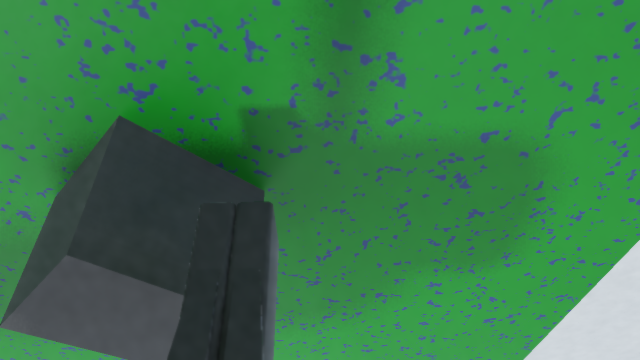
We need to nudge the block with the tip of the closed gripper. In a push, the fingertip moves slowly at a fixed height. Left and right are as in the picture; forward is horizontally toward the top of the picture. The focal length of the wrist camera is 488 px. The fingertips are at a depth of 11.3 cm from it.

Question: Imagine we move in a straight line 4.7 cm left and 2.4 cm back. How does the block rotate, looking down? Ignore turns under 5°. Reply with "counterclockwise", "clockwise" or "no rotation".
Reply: counterclockwise
